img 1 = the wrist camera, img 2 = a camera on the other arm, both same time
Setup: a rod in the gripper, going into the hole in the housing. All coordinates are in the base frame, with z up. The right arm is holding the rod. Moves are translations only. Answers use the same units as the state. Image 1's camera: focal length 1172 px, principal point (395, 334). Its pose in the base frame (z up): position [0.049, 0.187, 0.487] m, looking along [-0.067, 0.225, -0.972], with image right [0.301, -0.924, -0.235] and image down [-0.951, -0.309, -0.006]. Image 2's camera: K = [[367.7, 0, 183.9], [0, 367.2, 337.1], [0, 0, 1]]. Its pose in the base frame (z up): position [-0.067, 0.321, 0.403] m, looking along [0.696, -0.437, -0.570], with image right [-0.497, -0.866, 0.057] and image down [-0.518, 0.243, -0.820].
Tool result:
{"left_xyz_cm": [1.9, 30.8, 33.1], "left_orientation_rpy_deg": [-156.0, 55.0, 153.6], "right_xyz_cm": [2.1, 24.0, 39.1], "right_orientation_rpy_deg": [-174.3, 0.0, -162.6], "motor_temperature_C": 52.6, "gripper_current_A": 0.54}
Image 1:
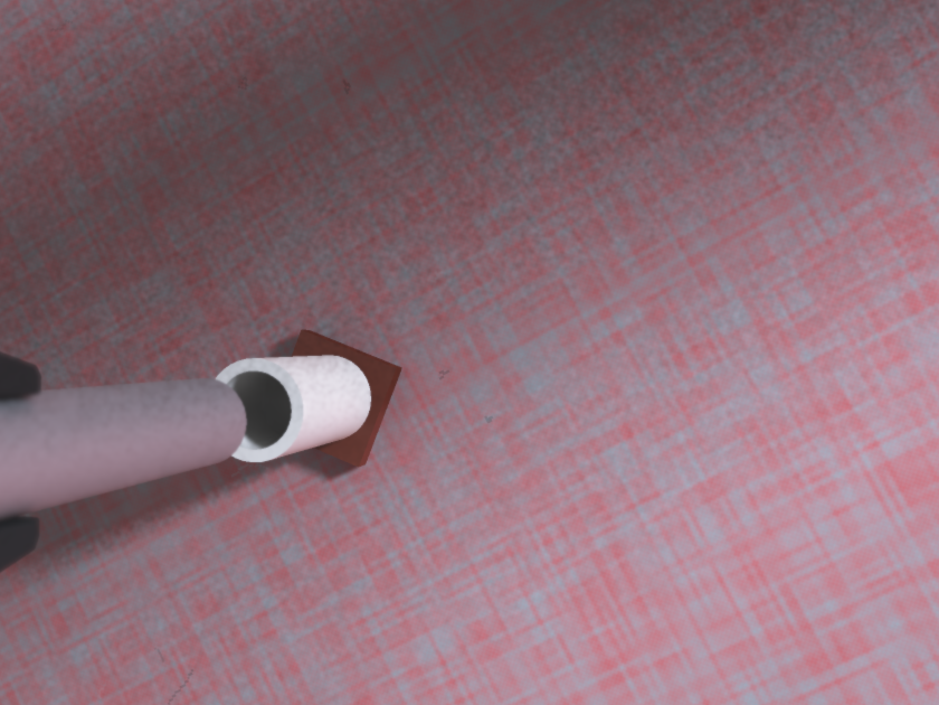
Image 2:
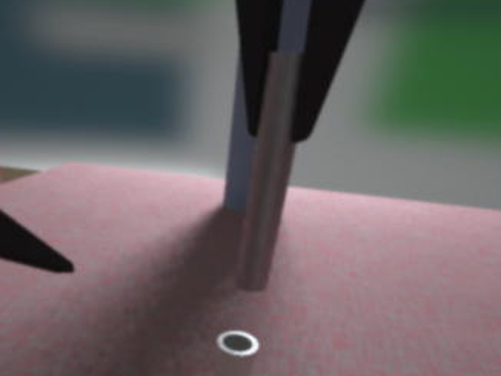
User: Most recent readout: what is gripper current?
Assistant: 0.54 A
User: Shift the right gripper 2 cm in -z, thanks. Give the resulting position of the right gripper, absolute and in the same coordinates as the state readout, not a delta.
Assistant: [2.1, 24.0, 37.1]
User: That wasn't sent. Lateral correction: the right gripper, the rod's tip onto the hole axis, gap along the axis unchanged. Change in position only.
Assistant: [-0.1, 0.2, 0.0]
